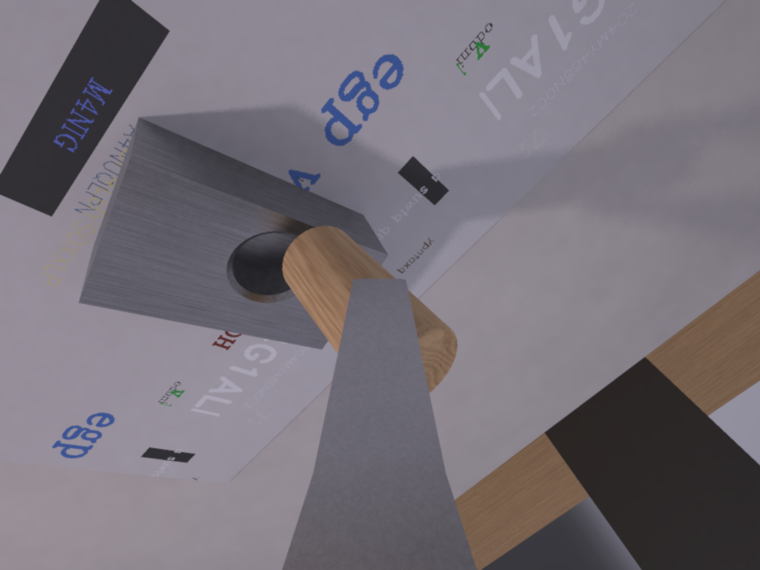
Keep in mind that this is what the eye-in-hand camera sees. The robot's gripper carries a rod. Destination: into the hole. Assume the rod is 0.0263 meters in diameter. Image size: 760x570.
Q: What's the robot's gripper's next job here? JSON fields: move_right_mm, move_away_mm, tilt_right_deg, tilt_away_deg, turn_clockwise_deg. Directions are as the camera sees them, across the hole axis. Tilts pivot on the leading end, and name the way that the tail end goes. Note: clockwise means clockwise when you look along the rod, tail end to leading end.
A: {"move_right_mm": -15.7, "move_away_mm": 1.7, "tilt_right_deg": -11, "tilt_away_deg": 4, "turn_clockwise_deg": 0}
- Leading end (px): [319, 261]
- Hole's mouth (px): [273, 269]
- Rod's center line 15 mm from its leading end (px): [338, 283]
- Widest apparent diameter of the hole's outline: 79 px
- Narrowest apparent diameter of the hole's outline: 61 px
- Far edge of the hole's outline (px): [283, 296]
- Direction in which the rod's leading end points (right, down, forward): [-0.50, -0.49, 0.71]
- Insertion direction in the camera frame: [-0.33, -0.61, 0.72]
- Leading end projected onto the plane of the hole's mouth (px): [315, 251]
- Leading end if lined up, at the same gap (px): [276, 279]
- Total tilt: 12°
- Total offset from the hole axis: 15.8 mm
